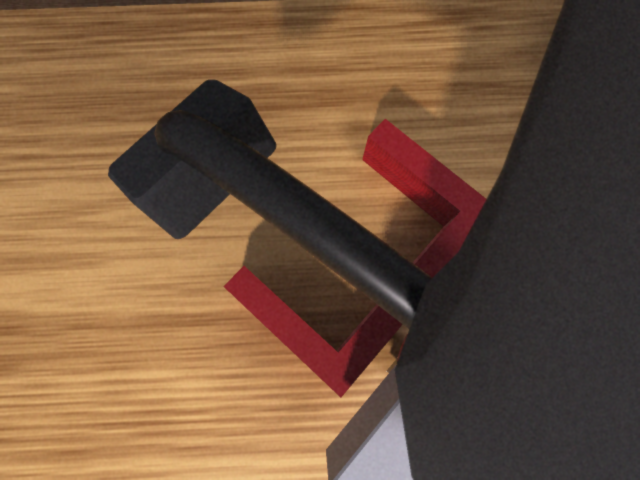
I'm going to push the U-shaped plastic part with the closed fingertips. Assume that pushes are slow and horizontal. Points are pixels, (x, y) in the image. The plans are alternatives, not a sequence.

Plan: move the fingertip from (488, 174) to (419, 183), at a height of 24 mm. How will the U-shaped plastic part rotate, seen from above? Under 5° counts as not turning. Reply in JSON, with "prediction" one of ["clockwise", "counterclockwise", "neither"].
{"prediction": "counterclockwise"}

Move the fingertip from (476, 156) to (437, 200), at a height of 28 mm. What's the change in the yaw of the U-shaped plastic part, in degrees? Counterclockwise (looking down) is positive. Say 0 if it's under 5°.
0

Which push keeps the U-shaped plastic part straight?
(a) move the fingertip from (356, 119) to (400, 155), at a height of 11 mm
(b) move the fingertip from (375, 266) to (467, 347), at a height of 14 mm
(b)

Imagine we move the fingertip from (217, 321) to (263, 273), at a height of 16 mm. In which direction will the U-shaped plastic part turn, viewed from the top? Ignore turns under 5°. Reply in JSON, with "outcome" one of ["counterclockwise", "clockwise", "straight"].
{"outcome": "clockwise"}

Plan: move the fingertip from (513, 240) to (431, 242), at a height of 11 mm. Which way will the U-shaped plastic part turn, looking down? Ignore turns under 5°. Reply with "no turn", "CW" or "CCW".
CCW

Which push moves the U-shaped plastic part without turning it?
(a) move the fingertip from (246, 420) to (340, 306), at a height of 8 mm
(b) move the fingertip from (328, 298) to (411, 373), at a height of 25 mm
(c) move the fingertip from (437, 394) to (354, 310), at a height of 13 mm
(a)

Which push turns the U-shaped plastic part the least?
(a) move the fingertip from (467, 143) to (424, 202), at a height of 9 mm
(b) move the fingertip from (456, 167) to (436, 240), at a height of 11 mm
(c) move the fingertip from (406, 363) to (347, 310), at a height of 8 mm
(a)
